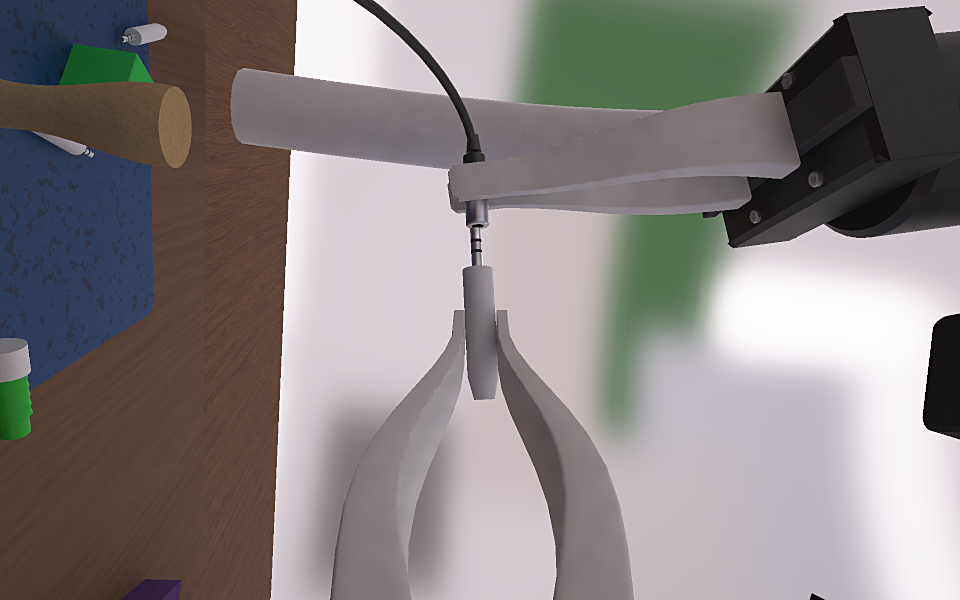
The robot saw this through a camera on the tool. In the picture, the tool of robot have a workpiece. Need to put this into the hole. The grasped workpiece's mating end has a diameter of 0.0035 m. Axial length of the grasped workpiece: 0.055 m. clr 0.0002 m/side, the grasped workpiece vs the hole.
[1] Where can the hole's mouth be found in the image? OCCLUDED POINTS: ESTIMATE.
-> (477, 225)
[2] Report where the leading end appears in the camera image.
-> (475, 227)
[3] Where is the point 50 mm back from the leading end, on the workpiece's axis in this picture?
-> (483, 383)
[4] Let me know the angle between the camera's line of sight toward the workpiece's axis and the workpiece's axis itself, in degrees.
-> 71 degrees
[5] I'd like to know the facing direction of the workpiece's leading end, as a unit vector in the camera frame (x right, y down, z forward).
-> [-0.05, -0.98, 0.20]
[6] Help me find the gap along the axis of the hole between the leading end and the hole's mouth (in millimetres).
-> 0.2 mm
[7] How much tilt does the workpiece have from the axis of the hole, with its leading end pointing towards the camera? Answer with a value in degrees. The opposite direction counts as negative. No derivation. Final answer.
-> -1
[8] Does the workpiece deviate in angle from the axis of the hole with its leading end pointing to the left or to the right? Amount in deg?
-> 0 degrees
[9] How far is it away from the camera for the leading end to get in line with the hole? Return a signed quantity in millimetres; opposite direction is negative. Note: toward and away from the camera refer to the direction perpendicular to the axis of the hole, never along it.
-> -1.1
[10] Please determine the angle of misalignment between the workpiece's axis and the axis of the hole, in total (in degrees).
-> 1 degree
